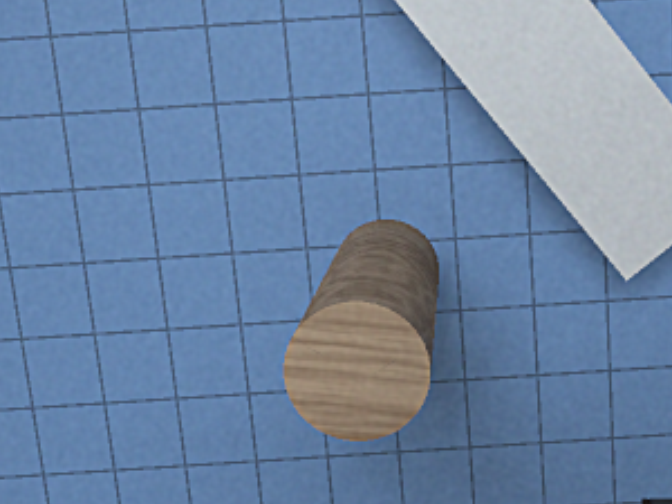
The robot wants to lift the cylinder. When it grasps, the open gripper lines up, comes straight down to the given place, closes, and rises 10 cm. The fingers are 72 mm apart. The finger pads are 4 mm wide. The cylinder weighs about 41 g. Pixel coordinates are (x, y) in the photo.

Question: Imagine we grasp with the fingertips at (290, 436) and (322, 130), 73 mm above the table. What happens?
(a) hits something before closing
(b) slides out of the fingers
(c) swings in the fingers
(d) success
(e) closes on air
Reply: b
